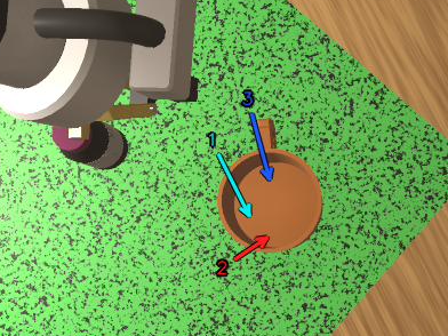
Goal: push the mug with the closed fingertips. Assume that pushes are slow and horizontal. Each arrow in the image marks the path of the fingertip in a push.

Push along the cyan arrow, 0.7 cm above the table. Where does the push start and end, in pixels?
From (218, 154) to (248, 215)

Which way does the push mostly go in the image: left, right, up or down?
down

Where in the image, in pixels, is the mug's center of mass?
(273, 196)

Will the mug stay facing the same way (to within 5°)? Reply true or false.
false
